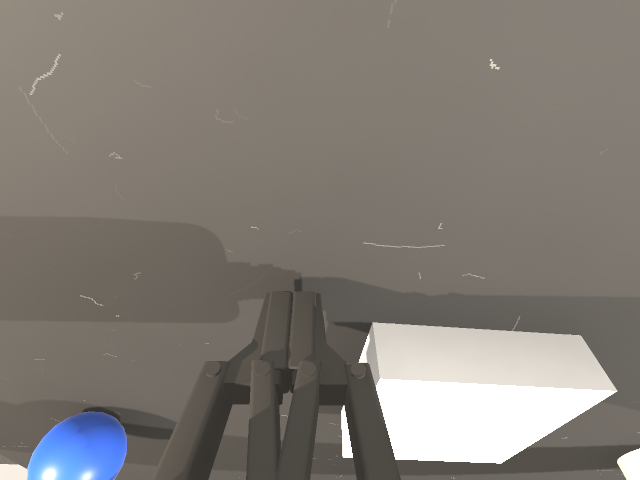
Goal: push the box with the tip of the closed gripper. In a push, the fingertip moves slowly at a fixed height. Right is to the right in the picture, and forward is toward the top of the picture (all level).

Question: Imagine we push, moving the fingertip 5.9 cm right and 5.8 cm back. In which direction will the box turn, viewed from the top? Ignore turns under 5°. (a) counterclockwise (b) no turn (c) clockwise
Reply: c
